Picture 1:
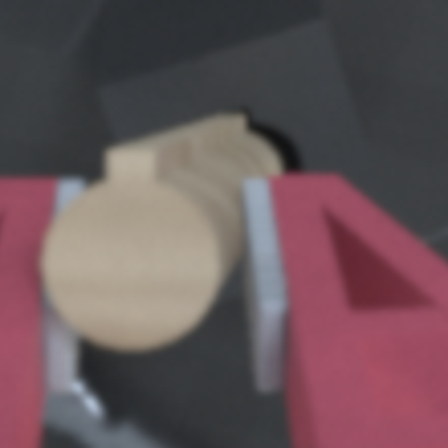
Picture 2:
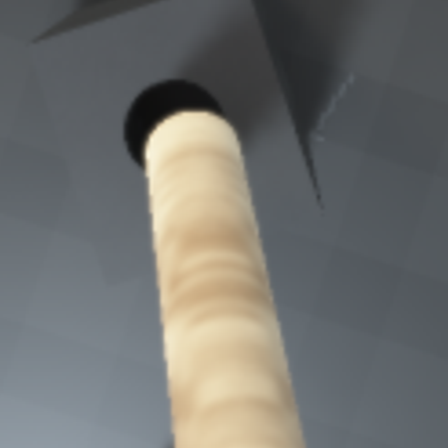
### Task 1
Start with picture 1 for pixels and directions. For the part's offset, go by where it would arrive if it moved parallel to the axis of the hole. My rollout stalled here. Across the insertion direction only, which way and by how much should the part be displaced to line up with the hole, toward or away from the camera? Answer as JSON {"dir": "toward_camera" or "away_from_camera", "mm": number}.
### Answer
{"dir": "away_from_camera", "mm": 1.7}
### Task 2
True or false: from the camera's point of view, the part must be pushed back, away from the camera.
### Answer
True
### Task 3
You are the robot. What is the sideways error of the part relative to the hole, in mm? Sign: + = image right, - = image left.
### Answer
-1.9 mm
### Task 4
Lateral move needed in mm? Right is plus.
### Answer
1.9 mm
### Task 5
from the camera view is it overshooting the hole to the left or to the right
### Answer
to the left
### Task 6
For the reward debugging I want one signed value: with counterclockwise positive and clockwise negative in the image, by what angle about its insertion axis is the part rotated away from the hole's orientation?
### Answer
-17.4°
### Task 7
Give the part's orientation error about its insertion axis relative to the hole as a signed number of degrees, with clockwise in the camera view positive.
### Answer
17.4°
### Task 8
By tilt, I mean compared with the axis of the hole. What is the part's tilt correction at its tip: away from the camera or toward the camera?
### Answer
The tip needs 19.4° toward the camera.
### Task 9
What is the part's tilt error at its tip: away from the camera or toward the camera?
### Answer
The tip is off by 19.4° away from the camera.
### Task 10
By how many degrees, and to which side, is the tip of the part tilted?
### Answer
4.1° to the right
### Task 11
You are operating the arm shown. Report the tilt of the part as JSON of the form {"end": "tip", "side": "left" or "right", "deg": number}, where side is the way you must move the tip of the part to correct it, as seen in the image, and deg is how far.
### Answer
{"end": "tip", "side": "left", "deg": 4.1}
